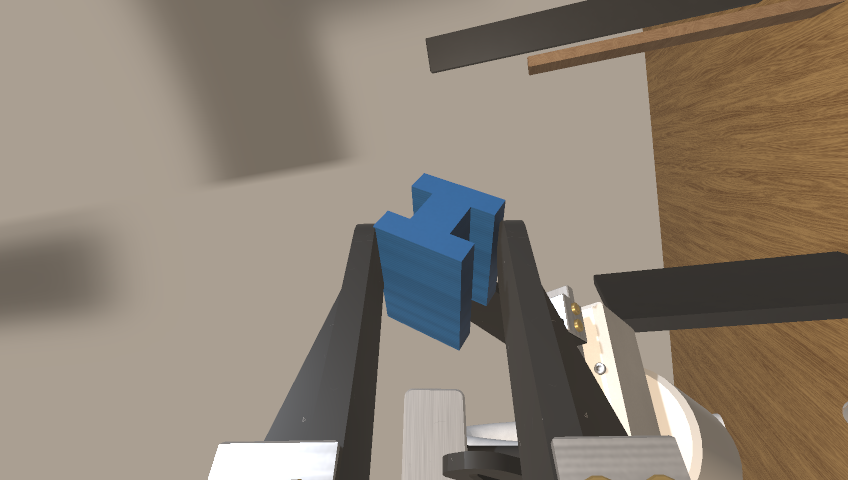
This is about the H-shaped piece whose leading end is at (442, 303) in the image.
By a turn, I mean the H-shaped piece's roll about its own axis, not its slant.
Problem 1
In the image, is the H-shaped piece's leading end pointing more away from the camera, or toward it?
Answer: away

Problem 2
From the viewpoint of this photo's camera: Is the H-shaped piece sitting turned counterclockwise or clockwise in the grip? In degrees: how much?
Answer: 30 deg clockwise

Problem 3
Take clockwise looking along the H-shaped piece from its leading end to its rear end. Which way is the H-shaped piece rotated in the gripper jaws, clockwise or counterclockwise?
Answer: counterclockwise

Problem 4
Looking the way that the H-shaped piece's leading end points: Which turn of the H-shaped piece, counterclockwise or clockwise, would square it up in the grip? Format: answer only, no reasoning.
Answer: counterclockwise

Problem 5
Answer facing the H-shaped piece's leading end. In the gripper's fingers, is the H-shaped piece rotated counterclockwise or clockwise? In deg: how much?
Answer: 30 deg counterclockwise
